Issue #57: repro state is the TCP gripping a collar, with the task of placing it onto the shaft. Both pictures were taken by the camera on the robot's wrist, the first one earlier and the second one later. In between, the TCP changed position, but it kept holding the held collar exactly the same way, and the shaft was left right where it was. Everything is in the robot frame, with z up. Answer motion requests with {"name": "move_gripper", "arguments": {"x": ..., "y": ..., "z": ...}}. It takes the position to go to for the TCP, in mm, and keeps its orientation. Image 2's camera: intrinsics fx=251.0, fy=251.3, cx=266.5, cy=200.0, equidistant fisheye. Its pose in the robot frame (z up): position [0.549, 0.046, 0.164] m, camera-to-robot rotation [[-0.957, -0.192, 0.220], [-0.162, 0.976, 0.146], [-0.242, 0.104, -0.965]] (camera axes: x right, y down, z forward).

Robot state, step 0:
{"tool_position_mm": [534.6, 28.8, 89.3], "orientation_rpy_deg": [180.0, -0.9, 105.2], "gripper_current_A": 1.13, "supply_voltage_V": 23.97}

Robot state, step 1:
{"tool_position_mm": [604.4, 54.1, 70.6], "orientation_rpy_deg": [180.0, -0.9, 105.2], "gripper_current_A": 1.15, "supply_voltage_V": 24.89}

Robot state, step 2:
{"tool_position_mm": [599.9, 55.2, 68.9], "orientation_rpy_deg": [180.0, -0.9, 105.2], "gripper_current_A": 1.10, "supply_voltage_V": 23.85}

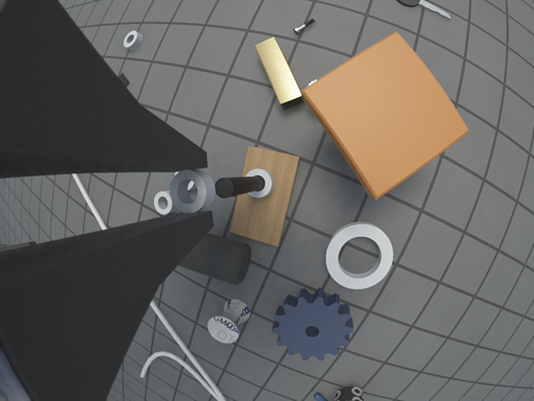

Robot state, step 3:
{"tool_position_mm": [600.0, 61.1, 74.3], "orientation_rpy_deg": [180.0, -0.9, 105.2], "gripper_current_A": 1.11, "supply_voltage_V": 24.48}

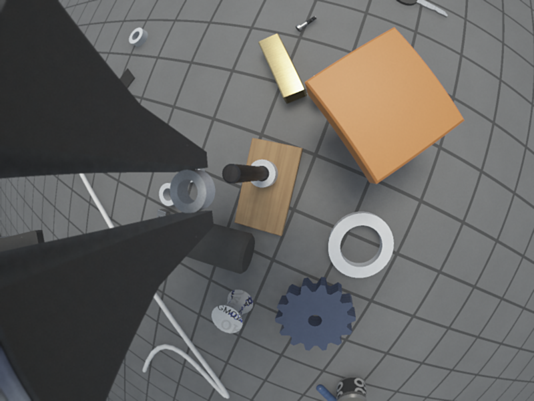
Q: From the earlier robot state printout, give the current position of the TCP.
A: [600.0, 61.1, 74.3]
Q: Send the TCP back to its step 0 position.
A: {"name": "move_gripper", "arguments": {"x": 534.6, "y": 28.8, "z": 89.3}}
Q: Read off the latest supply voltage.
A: 24.48 V
